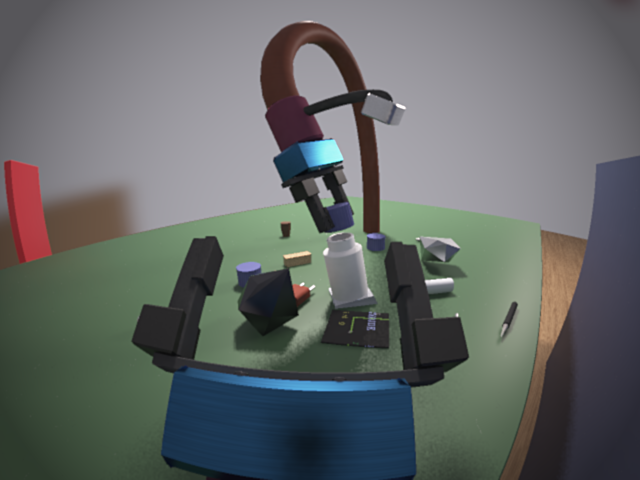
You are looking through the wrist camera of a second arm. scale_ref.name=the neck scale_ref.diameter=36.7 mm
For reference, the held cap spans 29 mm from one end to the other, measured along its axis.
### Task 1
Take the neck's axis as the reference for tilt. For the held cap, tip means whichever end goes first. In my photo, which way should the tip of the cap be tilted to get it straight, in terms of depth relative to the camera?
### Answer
Away from the camera

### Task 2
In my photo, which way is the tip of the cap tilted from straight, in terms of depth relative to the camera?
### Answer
Toward the camera

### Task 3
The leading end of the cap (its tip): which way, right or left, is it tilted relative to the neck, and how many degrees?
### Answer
Right, 4°

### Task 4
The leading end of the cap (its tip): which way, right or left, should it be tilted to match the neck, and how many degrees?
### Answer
Left, 4°

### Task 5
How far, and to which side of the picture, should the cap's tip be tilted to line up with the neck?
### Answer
4° to the left
